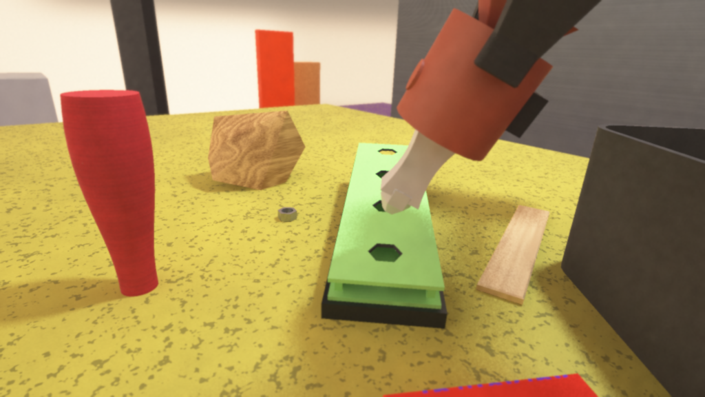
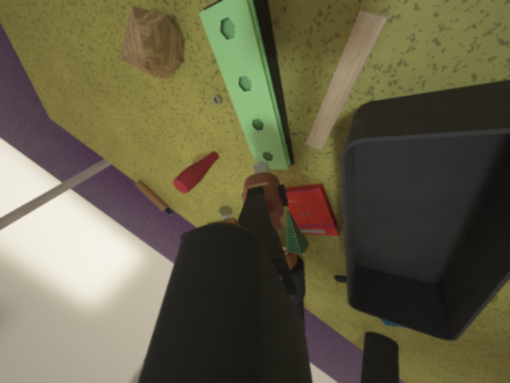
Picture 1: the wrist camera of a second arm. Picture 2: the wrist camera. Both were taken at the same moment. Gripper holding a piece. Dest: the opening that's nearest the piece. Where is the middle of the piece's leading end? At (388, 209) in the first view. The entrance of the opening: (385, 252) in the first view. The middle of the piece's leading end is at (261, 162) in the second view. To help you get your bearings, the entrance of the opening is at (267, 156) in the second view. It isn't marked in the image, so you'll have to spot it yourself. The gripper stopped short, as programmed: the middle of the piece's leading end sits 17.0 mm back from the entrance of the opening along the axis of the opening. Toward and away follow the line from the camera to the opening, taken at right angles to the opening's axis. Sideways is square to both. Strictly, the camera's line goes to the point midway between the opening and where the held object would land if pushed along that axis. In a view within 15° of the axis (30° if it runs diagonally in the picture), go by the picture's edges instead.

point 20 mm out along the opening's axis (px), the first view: (388, 207)
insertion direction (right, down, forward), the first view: [-0.03, 0.89, 0.45]
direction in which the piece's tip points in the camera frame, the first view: [-0.45, 0.76, 0.46]
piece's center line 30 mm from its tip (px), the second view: (261, 181)
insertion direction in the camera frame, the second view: [0.42, -0.71, 0.57]
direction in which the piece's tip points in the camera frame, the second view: [0.00, -0.70, 0.71]
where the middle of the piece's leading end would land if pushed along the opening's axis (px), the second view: (267, 153)
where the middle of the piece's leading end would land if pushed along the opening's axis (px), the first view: (385, 246)
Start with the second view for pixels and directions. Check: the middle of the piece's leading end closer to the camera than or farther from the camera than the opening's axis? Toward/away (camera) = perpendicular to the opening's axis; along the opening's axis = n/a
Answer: closer
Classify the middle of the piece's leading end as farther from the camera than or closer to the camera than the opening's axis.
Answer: closer
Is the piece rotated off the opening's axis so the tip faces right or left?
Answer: left
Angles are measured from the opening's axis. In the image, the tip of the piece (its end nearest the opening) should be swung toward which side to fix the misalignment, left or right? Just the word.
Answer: right
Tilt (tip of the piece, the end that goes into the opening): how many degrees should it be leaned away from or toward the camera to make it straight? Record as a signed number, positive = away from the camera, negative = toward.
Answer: -16°
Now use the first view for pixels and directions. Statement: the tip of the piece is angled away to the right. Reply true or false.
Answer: false
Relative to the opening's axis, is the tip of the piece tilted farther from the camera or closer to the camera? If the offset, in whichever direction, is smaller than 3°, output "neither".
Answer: neither
